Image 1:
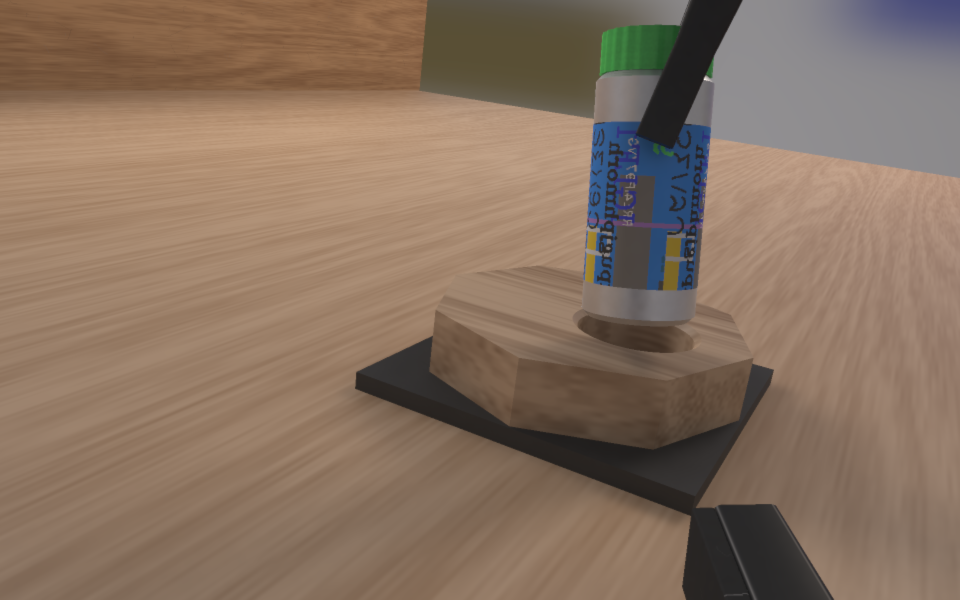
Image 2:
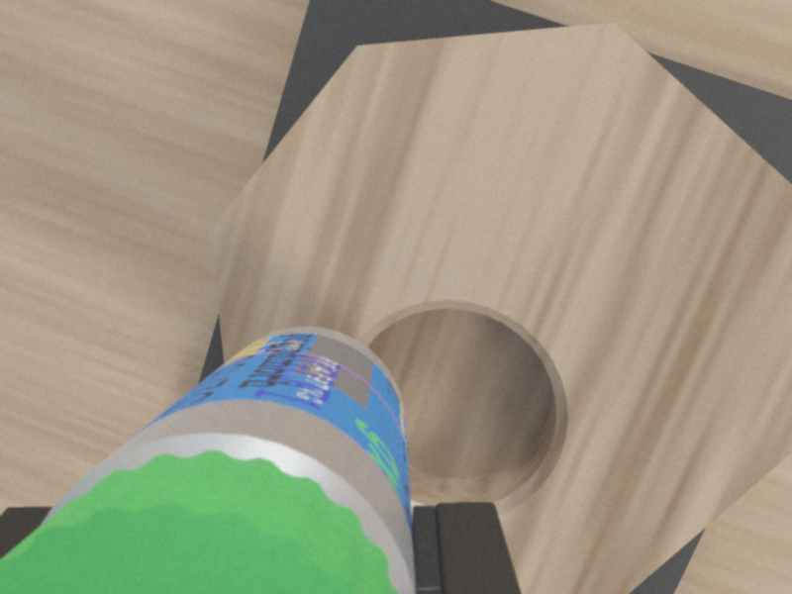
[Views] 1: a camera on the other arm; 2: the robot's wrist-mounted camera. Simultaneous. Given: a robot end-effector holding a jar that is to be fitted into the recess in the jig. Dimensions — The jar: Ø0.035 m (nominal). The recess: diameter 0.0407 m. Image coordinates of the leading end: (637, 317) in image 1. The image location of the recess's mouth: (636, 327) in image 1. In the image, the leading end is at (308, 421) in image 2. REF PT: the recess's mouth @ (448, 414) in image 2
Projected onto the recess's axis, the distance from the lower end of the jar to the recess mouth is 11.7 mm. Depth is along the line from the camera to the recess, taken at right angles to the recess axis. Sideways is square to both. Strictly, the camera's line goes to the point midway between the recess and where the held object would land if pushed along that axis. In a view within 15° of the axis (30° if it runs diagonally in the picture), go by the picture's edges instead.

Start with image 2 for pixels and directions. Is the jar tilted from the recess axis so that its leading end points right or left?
left

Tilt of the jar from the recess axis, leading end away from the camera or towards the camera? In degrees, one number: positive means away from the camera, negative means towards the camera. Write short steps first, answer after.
If it were straight, the jar would be seen about 25° from end-on
It's seen about 16° from end-on
Its rear end leans 25 - 16 = 9° towards the camera, so its leading end points away from the camera
Answer: +9
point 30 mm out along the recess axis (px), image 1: (651, 244)
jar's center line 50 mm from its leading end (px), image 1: (649, 156)
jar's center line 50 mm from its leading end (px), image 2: (259, 531)
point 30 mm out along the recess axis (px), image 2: (431, 480)
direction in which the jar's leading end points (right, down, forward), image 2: [0.00, -0.09, 1.00]
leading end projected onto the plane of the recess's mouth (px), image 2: (324, 400)
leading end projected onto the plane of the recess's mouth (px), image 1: (630, 351)

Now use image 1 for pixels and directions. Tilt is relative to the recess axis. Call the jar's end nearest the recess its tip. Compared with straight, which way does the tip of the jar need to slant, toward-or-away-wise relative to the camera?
Away from the camera

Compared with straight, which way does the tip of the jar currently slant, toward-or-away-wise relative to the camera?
Toward the camera
